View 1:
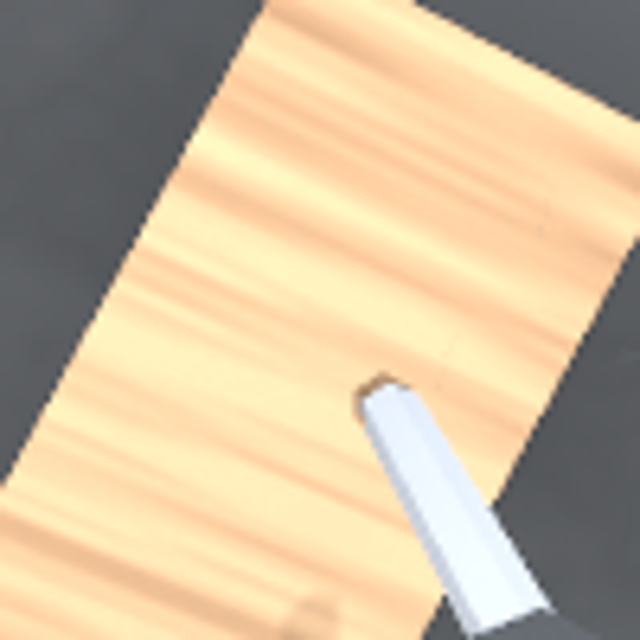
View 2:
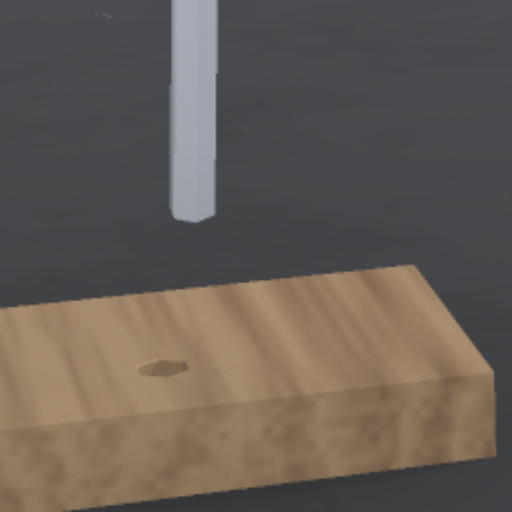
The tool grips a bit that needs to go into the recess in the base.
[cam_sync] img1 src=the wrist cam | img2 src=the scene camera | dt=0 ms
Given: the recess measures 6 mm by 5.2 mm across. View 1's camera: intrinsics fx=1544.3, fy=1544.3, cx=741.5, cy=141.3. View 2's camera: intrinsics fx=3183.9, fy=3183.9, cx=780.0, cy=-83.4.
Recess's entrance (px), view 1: [383, 405]
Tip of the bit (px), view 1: [390, 410]
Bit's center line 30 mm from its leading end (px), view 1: [478, 569]
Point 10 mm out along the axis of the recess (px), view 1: [380, 435]
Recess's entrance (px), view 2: [162, 367]
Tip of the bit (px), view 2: [192, 212]
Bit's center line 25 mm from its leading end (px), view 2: [194, 14]
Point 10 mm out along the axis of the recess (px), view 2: [158, 283]
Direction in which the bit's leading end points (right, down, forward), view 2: [-0.08, 0.91, 0.41]
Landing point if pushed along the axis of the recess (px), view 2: [198, 360]
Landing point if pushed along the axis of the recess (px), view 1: [393, 361]
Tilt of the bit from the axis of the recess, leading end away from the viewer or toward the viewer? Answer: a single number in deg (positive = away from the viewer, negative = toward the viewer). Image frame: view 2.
13.3
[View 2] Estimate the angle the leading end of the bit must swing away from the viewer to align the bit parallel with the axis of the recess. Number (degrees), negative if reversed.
-13.3
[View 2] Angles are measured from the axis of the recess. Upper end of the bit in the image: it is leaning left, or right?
right
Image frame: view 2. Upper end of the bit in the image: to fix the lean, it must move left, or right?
left
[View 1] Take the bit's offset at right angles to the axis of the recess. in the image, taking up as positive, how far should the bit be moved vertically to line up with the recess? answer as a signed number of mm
-4 mm
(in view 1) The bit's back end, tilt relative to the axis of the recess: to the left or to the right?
Right
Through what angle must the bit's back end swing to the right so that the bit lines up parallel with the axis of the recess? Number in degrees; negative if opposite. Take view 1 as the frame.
-12.0
